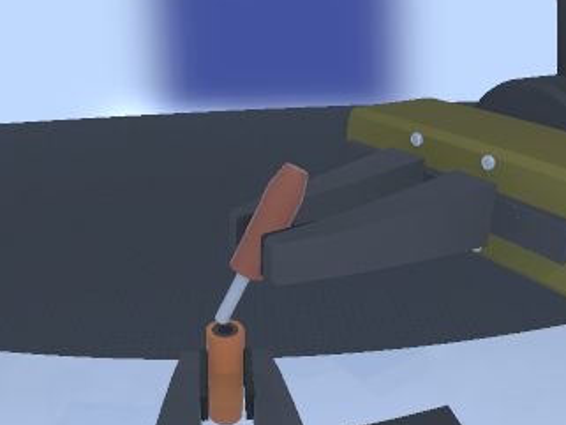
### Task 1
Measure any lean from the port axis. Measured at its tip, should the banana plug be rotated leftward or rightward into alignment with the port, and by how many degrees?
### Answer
Rightward, 25°
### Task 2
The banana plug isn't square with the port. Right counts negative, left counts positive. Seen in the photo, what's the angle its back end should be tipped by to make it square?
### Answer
25°
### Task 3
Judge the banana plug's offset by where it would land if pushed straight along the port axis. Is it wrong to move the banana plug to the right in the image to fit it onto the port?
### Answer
No
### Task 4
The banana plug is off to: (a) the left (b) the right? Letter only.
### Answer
a
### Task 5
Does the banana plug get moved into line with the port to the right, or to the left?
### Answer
right
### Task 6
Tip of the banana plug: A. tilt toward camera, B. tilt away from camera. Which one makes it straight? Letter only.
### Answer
B
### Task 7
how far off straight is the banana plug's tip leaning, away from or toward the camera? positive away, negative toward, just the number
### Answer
-6°
